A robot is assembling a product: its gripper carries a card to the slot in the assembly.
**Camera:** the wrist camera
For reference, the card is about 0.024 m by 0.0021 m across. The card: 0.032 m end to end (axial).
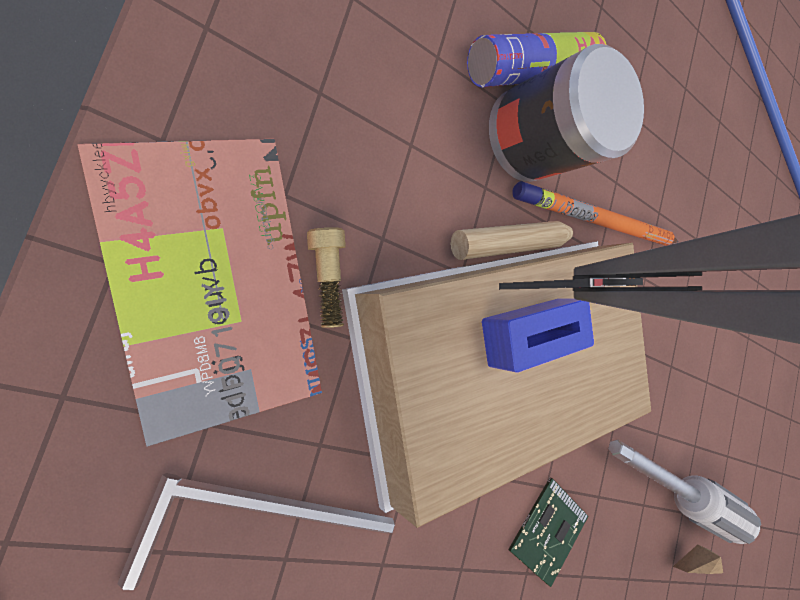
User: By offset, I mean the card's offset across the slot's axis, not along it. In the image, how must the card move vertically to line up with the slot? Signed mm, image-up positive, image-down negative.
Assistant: -16 mm
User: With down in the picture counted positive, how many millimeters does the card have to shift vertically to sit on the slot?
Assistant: 16 mm
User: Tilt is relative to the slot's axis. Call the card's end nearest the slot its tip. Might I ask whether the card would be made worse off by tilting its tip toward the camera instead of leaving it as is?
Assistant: Yes
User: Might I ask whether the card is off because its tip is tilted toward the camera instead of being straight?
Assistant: Yes
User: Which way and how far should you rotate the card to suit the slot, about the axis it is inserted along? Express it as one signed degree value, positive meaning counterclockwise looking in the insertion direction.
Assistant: +9°
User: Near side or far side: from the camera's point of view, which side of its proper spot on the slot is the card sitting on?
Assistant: Near side
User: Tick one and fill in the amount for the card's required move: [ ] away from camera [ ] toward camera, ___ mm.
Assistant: Away from camera, 18 mm
